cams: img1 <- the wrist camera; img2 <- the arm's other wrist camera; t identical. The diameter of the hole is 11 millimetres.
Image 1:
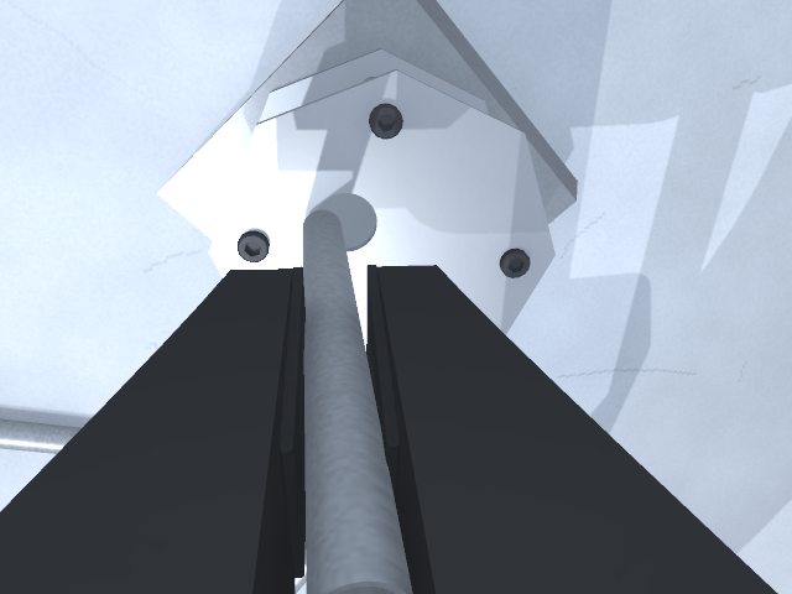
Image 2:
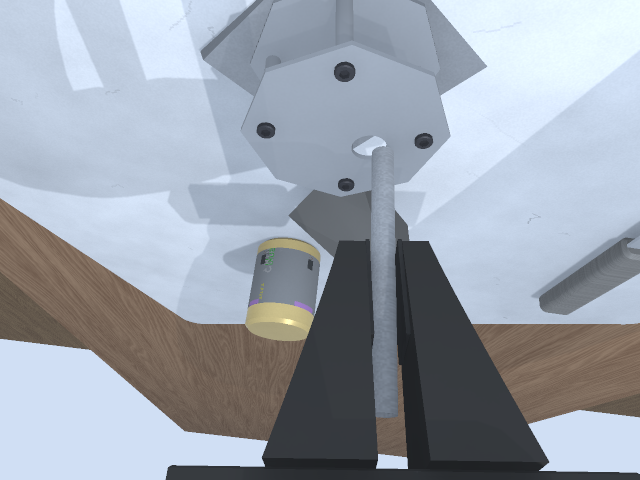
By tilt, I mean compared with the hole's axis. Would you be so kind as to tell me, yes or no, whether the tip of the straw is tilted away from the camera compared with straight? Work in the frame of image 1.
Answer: Yes
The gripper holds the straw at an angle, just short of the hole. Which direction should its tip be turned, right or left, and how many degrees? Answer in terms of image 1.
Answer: Right, 2 degrees
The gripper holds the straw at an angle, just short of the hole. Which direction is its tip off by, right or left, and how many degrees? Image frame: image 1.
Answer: Left, 2 degrees
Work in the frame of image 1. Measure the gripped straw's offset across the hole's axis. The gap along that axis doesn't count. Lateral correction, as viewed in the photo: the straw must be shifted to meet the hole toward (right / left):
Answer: Right
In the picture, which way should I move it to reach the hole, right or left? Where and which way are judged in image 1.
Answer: right
